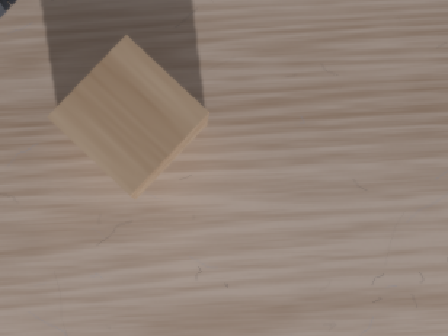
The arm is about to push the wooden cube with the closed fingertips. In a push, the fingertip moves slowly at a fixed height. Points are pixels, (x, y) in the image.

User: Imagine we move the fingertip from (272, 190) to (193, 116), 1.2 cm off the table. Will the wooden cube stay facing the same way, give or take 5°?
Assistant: No.
